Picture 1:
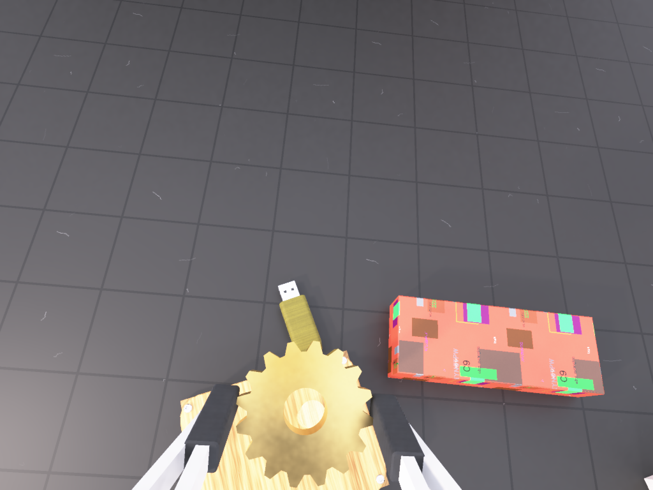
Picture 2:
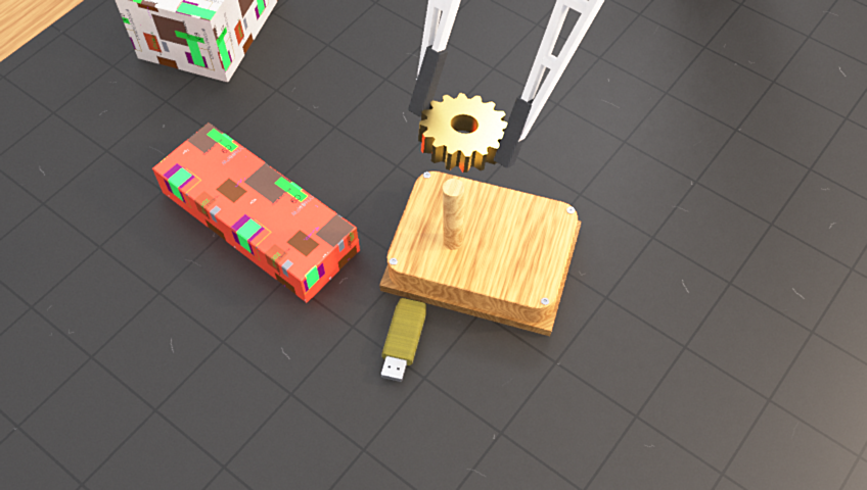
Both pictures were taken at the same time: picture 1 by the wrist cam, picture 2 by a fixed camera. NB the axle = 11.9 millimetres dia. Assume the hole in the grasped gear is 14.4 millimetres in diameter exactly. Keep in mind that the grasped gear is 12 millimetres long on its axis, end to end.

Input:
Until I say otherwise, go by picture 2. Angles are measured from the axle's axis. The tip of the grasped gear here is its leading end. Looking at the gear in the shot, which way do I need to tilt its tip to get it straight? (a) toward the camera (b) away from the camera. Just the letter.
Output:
b
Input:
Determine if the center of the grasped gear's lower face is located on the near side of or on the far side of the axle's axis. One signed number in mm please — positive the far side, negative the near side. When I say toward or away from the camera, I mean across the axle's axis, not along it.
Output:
-3.9
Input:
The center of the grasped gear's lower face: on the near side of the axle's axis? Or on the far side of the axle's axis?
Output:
Near side
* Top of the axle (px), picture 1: (312, 414)
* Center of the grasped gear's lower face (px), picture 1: (304, 406)
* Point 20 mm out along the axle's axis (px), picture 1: (315, 412)
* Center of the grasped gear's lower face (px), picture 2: (462, 140)
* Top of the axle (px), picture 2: (453, 187)
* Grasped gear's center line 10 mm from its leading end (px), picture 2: (464, 126)
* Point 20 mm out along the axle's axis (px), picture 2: (453, 165)
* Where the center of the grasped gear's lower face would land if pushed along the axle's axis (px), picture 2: (461, 193)
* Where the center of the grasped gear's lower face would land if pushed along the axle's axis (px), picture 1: (300, 411)
